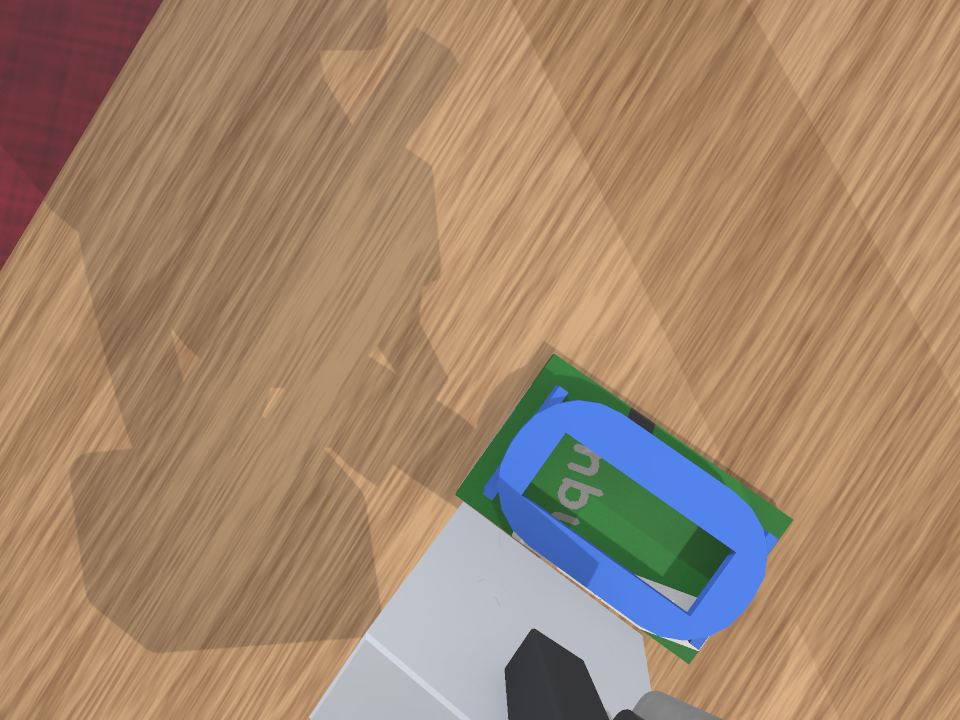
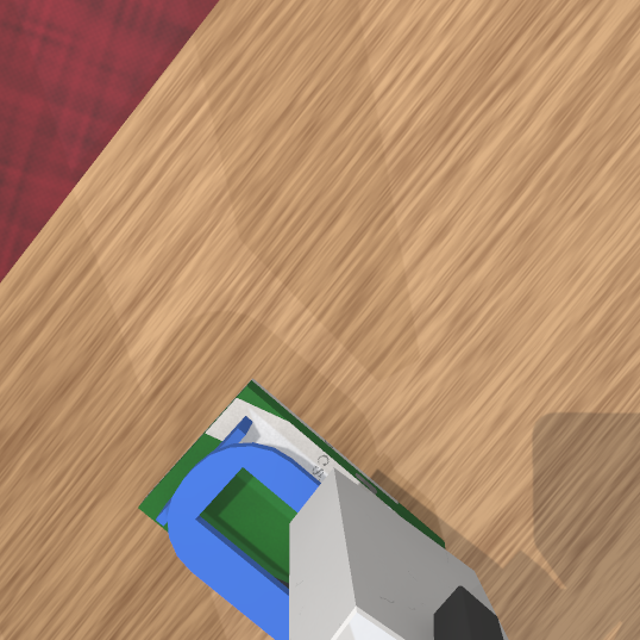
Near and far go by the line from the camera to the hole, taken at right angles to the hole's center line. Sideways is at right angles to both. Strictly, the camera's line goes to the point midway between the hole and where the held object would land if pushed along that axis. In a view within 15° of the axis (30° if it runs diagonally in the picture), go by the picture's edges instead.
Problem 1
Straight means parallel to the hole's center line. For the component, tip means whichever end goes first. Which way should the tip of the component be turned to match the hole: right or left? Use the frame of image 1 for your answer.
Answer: Left

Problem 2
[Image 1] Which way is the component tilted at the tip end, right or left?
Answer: Right

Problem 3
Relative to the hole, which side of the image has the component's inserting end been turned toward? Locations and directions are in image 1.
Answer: Right

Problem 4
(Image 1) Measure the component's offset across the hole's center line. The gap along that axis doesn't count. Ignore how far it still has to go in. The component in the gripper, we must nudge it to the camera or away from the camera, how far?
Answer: To the camera, 3 mm.

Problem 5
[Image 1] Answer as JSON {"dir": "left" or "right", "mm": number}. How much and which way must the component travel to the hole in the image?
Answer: {"dir": "right", "mm": 29}

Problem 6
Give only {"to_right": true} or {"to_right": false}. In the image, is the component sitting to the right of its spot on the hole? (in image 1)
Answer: {"to_right": false}

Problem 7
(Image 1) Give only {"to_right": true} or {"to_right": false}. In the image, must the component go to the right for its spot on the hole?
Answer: {"to_right": true}
